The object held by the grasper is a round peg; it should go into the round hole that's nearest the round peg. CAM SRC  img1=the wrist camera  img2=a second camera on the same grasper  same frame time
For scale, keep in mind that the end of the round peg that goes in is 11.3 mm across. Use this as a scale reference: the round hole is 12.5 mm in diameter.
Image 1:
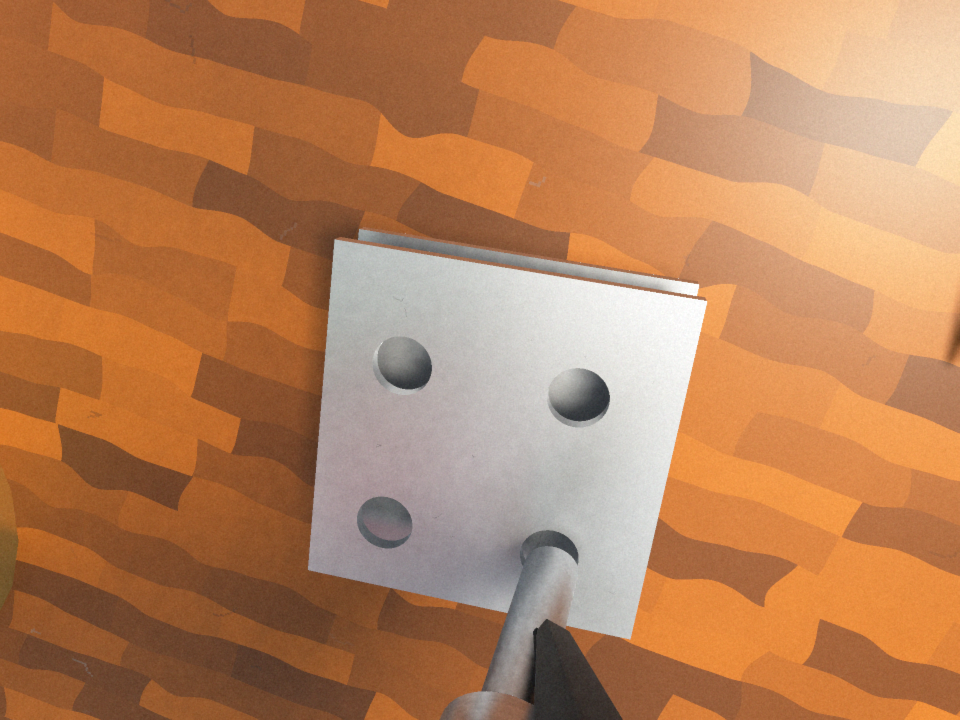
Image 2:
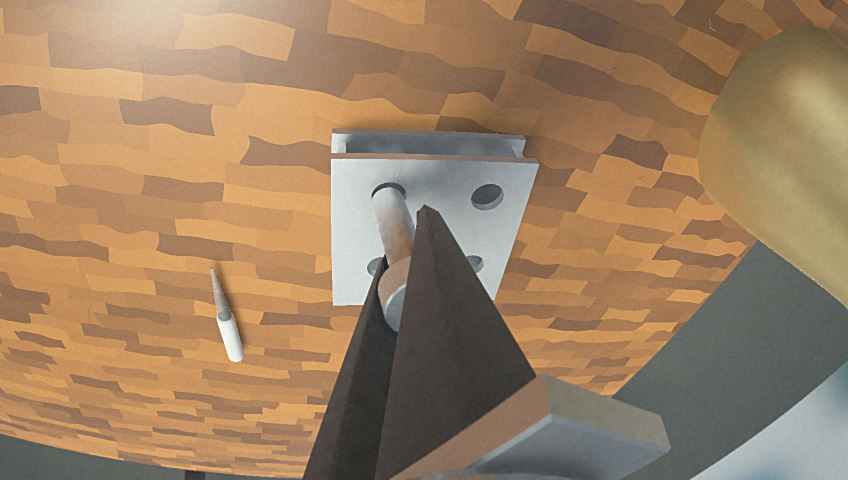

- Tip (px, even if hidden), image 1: (551, 567)
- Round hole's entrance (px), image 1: (549, 556)
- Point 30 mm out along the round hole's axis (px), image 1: (535, 643)
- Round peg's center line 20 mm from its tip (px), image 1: (532, 633)
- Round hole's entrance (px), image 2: (388, 196)
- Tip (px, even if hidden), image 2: (387, 201)
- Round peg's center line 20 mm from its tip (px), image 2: (398, 233)
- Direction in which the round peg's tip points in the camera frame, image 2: [-0.25, -0.56, 0.79]
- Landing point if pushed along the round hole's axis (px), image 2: (386, 195)
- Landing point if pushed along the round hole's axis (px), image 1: (553, 559)
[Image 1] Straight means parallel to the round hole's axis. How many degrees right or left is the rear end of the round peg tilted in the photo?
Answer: 5° left.
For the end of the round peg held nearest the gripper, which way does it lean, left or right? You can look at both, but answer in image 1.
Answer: left
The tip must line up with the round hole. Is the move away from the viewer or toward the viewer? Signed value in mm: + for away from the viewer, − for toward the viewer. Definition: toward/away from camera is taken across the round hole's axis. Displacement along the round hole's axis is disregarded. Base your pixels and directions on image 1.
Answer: -0.5
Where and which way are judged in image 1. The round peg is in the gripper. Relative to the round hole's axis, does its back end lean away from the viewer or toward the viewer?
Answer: Away
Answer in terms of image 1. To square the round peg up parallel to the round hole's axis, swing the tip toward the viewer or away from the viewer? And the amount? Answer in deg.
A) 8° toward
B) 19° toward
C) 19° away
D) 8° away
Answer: D
